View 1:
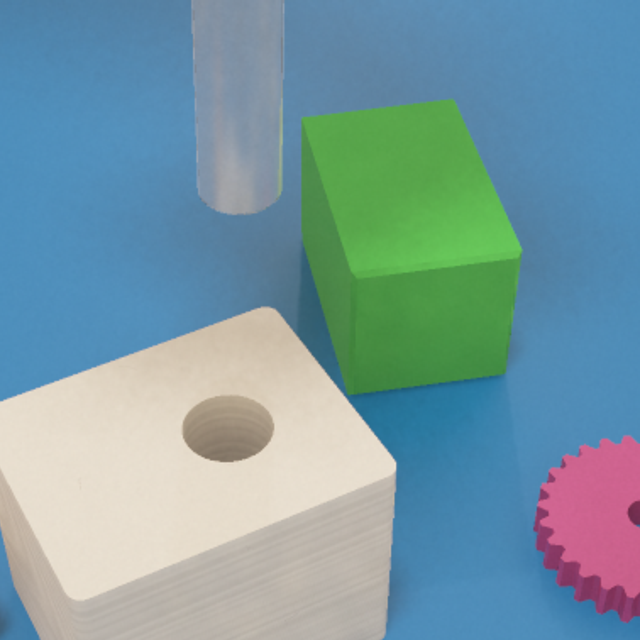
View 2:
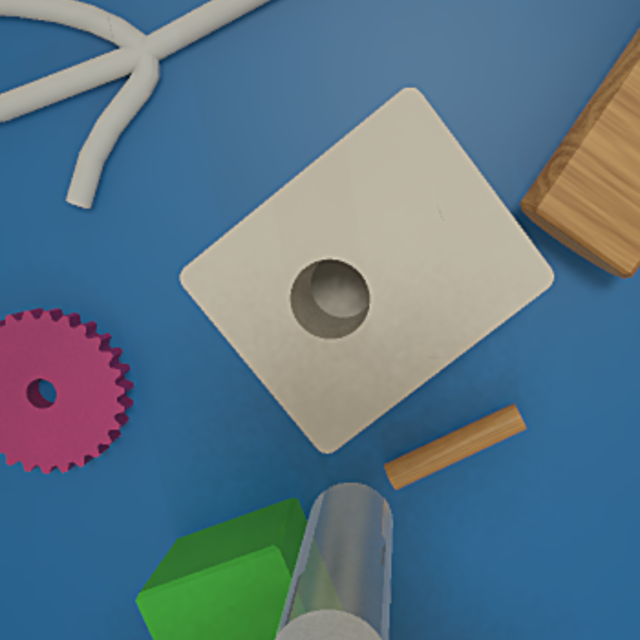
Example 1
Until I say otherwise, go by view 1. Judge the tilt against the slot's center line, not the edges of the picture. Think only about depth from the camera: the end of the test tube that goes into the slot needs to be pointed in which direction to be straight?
Away from the camera

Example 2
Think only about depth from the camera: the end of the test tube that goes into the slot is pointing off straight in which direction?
Toward the camera

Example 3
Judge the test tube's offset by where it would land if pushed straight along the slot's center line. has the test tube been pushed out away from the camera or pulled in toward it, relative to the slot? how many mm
pushed out away from the camera, 43 mm

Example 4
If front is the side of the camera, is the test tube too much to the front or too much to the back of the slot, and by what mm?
Too much to the back, 43 mm.

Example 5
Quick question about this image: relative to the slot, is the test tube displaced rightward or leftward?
It's displaced rightward.

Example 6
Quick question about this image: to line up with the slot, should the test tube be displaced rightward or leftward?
It should be displaced leftward.

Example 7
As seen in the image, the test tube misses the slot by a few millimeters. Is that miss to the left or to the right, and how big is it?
To the right, 5 mm
